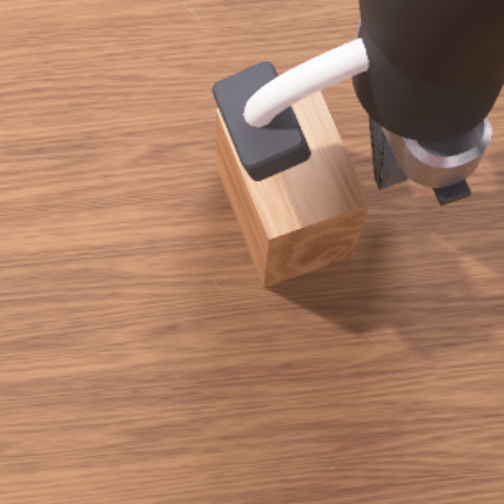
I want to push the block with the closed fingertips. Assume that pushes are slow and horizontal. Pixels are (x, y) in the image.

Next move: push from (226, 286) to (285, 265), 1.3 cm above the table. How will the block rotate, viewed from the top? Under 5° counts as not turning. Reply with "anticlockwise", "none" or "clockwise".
anticlockwise
